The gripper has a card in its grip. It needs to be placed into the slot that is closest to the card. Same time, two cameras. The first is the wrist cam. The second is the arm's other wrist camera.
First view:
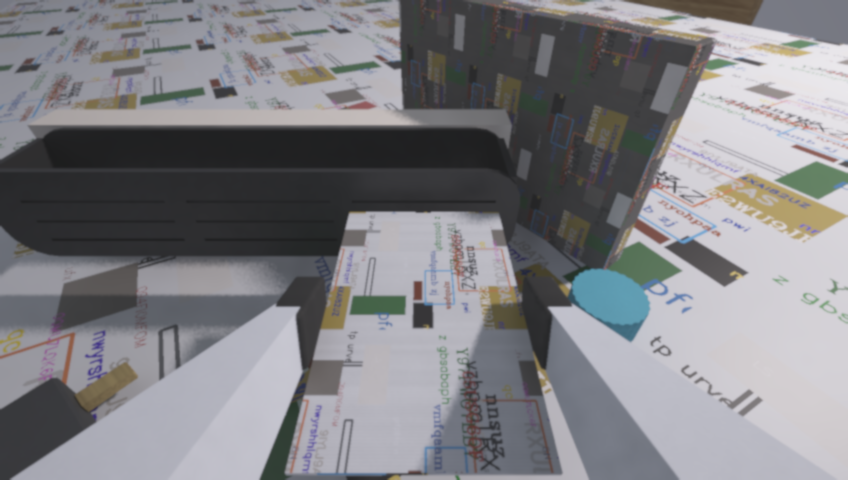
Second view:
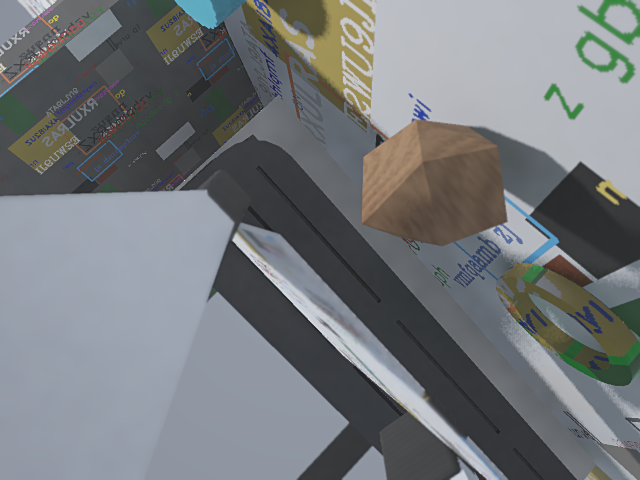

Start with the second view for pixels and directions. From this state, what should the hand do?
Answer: It's lined up and straight, so slide it straight in.
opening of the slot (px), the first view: (423, 201)
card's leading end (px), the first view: (424, 212)
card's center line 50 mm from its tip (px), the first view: (423, 324)
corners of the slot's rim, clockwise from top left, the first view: (354, 200), (493, 200), (492, 203), (355, 203)
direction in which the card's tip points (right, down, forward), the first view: [0.00, -0.65, 0.76]
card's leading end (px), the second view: (279, 287)
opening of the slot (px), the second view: (274, 283)
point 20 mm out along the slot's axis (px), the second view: (290, 295)
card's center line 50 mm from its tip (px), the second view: (335, 329)
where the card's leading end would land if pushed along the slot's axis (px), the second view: (274, 283)
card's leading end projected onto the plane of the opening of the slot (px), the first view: (424, 201)
